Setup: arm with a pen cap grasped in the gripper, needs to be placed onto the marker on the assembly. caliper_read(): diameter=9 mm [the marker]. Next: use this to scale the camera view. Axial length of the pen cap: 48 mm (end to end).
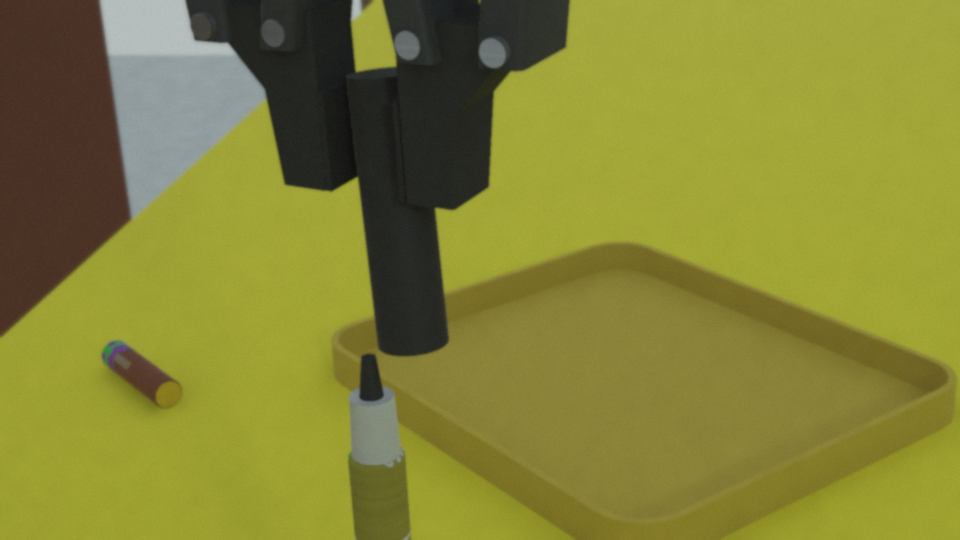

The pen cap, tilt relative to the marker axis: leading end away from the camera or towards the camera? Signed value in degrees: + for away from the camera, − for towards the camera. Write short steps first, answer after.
Leading end at (413, 344)
30 mm back along its center line: (395, 179)
If it were straight, that would be at (402, 184)
The difference has a component of 6.2 px away from the camera
At about 1.86 px/mm, that's 6.2 / 1.86 = 3.3 mm
Its top leans asin(3.3 / 30) = 6° that way, so its leading end points towards the camera
Answer: -6
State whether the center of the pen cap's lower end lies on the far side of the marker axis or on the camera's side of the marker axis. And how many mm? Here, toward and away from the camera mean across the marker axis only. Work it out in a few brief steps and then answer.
Leading end at (413, 344), marker at (368, 356)
Gap along the axis ≈ 2.4 mm
Pushed straight on, it lands at (414, 357)
Its miss has a component of 3.8 px towards the camera
Scale that way ≈ 2.41 px/mm
Offset = 3.8 / 2.41 = 1.6 mm
Answer: camera's side, 1.6 mm
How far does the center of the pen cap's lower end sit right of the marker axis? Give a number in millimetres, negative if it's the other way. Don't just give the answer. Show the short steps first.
Leading end at (413, 344), marker at (368, 356)
Gap along the axis ≈ 2.4 mm
Pushed straight on, it lands at (414, 357)
Its miss has a component of 46.0 px right
Scale that way ≈ 5.63 px/mm
Offset = 46.0 / 5.63 = 8.2 mm
Answer: 8.2
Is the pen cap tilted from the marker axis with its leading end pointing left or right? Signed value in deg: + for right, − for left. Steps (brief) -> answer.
Leading end at (413, 344)
30 mm back along its center line: (395, 179)
If it were straight, that would be at (402, 184)
The difference has a component of 7.0 px left
At about 5.88 px/mm, that's 7.0 / 5.88 = 1.2 mm
Its top leans asin(1.2 / 30) = 2° that way, so its leading end points right
Answer: 2
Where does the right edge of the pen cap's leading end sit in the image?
(449, 340)
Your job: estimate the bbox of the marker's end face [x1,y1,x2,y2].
[360, 353, 376, 360]
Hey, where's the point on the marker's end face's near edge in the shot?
(368, 360)
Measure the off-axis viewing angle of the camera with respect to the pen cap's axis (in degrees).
71°
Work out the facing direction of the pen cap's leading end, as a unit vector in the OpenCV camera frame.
[0.09, 0.96, 0.27]
